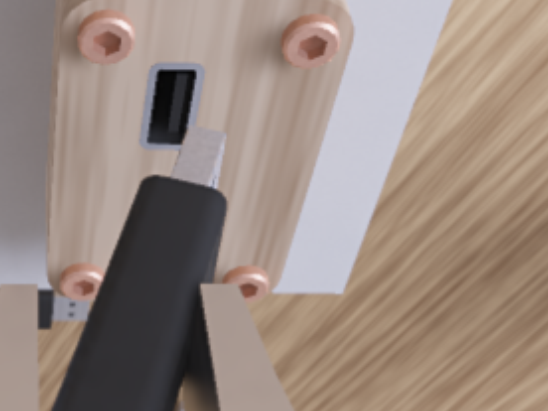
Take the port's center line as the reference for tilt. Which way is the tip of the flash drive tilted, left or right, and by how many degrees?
Right, 18 degrees
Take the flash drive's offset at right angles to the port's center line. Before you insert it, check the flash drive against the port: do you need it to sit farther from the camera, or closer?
Farther
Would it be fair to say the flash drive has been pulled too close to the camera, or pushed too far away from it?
pulled
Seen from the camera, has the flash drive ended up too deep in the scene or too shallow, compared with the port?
Too shallow
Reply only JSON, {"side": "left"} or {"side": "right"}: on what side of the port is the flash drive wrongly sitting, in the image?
{"side": "right"}
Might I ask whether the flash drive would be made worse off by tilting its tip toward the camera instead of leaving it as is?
No
